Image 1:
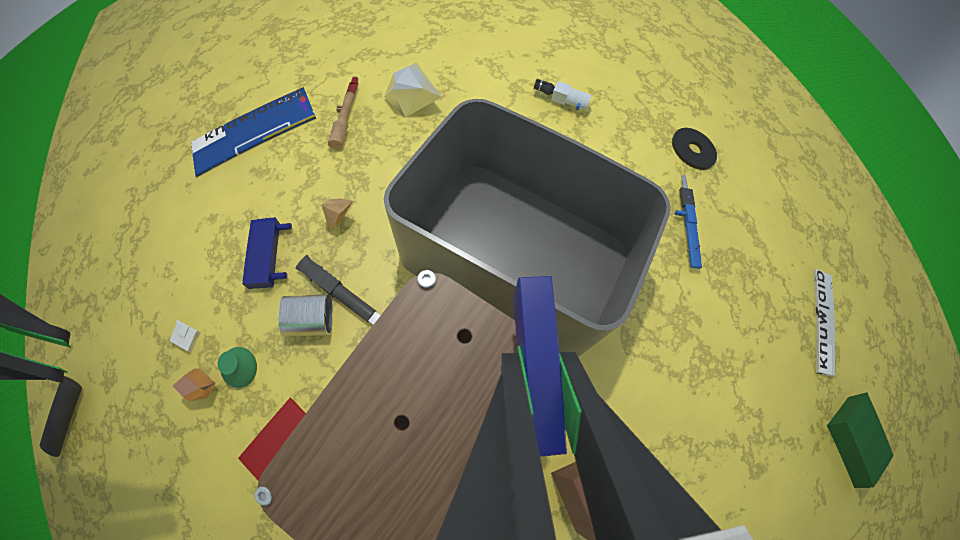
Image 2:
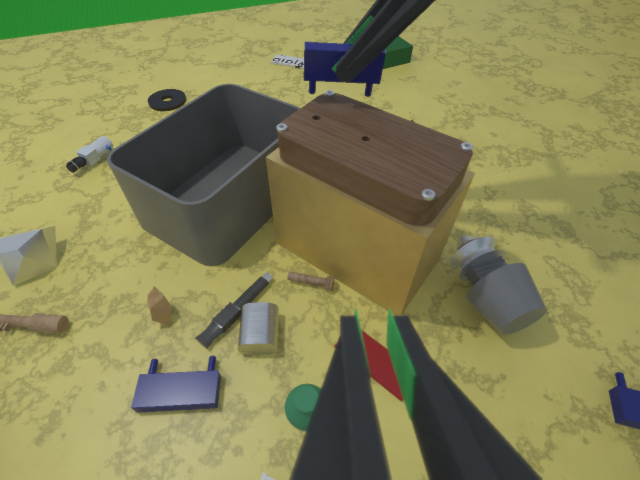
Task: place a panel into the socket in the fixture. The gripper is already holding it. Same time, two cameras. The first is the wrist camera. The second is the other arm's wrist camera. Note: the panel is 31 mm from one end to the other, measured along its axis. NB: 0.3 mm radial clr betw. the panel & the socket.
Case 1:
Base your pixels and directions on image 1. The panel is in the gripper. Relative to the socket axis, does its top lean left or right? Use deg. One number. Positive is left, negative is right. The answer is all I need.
3

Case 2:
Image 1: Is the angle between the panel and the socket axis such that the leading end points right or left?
Right

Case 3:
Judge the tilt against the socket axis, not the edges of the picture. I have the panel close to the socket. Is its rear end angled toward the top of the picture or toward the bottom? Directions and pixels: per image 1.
Bottom

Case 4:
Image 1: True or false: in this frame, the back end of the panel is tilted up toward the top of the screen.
False

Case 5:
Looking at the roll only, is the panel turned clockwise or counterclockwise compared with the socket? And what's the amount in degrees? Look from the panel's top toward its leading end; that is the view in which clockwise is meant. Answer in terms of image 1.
Counterclockwise, 37°

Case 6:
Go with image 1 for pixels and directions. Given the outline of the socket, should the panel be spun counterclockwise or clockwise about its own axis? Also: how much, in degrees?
Clockwise, 37°

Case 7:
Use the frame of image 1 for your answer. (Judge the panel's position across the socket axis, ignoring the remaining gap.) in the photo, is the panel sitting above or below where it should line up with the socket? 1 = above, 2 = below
1

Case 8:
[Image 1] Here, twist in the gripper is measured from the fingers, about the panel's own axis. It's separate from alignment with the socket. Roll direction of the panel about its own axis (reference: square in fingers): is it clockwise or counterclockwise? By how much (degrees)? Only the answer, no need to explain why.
Counterclockwise, 3°
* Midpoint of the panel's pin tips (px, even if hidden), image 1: [529, 375]
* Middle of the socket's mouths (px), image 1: [433, 379]
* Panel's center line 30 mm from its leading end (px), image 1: [542, 364]
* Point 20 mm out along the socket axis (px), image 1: [429, 369]
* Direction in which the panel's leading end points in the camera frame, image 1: [0.00, 0.34, 0.94]
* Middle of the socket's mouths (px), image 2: [340, 127]
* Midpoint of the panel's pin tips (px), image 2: [339, 94]
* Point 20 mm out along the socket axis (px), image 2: [342, 97]
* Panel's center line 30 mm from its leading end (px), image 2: [344, 48]
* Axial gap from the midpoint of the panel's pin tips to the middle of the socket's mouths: 4 mm
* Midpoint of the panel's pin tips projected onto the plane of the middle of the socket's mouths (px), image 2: [339, 100]
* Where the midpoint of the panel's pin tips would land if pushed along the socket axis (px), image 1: [527, 377]
